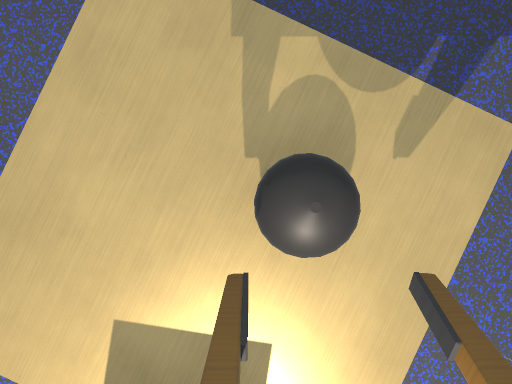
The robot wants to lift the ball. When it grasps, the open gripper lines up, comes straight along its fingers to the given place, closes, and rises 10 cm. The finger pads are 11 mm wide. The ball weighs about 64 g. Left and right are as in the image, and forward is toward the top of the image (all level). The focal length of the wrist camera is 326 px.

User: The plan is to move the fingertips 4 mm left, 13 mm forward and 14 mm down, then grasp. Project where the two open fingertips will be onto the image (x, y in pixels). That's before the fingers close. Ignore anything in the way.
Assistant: (240, 248) and (389, 248)

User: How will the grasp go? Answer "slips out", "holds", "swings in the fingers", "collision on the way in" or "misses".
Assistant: slips out

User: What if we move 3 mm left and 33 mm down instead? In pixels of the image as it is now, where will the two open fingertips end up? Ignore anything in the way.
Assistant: (244, 265) and (378, 264)

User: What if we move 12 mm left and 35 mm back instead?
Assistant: (223, 355) and (385, 355)

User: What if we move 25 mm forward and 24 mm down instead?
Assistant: (249, 222) and (389, 222)

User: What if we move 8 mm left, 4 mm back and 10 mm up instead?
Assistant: (229, 295) and (402, 294)

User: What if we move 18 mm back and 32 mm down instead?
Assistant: (249, 296) and (383, 296)

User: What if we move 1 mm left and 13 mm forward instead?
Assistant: (245, 251) and (407, 251)

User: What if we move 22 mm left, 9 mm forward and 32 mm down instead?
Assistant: (210, 249) and (344, 249)

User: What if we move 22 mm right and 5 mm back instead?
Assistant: (295, 290) and (456, 289)
